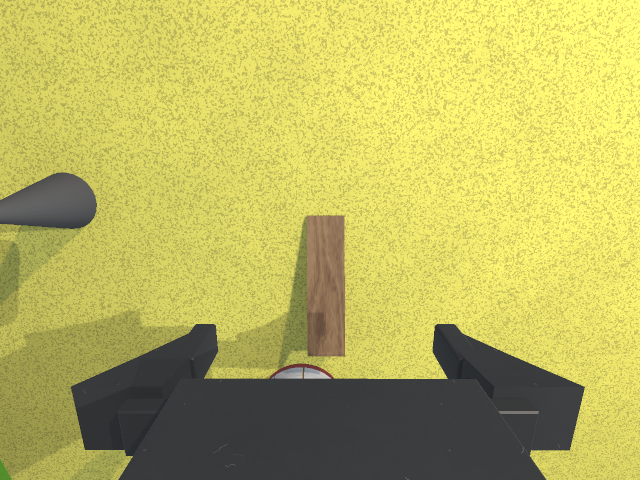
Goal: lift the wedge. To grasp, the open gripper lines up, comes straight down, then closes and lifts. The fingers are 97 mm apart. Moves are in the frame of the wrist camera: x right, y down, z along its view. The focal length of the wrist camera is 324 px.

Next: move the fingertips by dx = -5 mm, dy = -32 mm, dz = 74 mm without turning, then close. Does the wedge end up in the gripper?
No

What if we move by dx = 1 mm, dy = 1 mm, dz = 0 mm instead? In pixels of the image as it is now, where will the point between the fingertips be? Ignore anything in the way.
[326, 339]

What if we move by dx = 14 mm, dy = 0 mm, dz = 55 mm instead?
[346, 311]
